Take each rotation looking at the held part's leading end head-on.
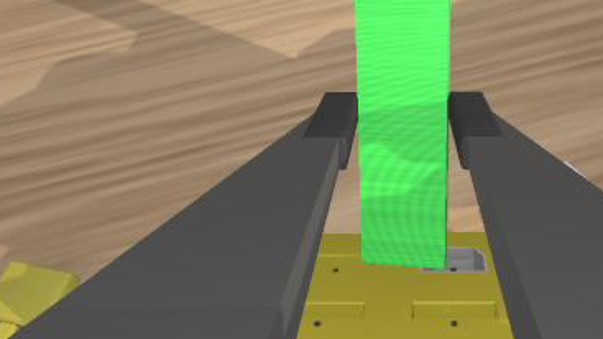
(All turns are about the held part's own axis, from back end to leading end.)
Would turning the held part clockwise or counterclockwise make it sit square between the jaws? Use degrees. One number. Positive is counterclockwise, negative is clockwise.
-9.3
